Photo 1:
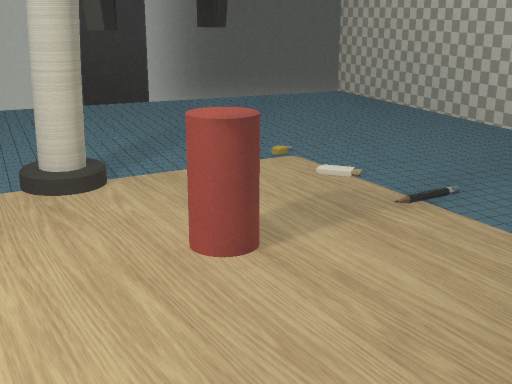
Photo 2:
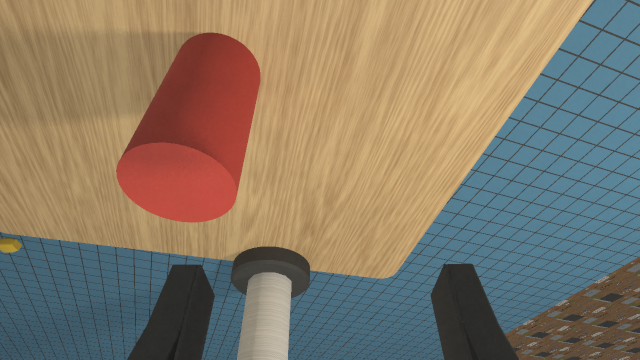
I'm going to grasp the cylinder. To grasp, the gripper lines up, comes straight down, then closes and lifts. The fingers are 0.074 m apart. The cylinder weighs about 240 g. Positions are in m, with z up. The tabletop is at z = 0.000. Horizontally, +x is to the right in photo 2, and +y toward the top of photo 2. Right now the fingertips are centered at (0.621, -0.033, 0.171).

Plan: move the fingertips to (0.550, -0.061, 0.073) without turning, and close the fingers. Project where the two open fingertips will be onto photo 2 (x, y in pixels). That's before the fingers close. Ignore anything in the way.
(127, 146) and (260, 146)

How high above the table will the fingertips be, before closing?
0.073 m

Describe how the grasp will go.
It's held firmly, and lifts cleanly.

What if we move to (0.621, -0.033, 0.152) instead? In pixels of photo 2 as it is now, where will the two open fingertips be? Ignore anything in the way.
(219, 232) and (425, 231)

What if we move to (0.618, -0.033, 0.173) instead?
(197, 286) and (427, 285)

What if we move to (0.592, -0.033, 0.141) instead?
(148, 209) and (342, 208)

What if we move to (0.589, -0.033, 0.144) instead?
(136, 214) and (333, 213)
